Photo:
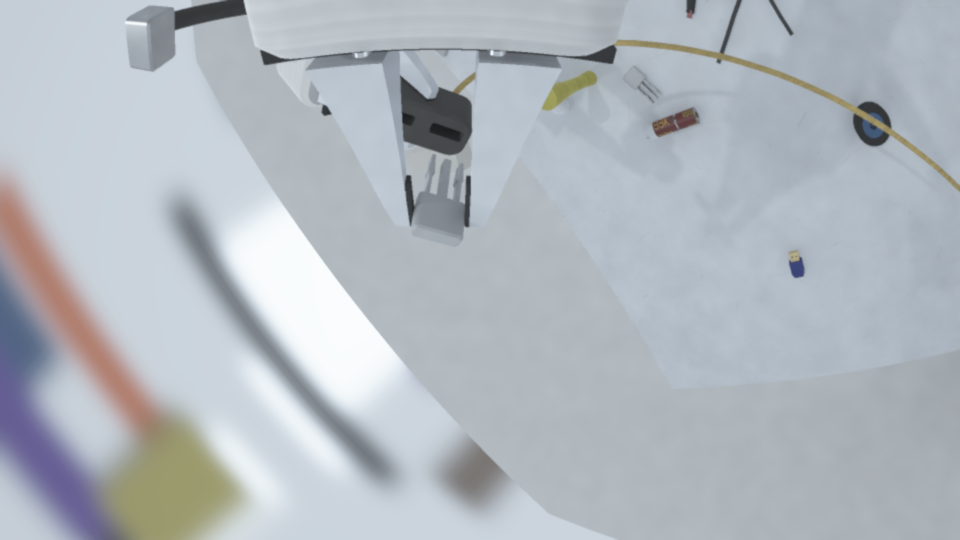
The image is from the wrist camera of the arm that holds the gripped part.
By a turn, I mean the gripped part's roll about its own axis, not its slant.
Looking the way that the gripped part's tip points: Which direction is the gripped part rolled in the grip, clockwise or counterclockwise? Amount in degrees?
clockwise, 21.4 degrees
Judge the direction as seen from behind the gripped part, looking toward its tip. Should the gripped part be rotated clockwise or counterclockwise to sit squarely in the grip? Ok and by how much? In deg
counterclockwise, 21.4 degrees
